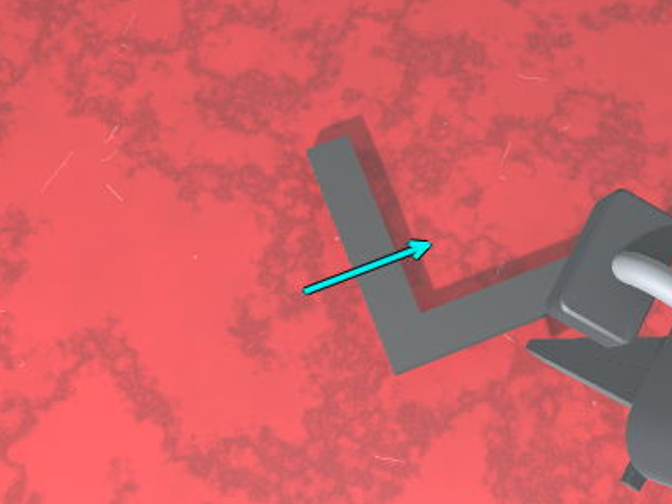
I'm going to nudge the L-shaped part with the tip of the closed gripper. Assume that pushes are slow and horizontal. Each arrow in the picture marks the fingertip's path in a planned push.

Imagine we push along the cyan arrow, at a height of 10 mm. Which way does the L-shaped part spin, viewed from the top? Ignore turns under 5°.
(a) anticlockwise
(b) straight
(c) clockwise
c
